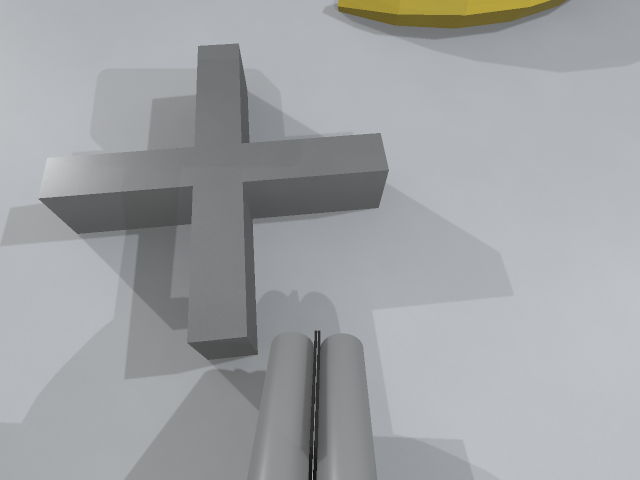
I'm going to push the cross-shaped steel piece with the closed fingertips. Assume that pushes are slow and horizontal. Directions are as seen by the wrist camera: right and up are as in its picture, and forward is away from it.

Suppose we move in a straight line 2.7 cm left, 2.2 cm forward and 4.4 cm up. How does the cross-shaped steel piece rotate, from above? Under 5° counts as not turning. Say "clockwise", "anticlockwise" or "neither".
clockwise

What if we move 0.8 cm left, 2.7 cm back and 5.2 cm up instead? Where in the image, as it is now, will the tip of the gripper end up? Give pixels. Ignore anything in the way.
[274, 143]

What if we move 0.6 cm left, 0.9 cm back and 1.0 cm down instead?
[293, 410]

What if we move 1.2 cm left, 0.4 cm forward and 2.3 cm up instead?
[274, 272]
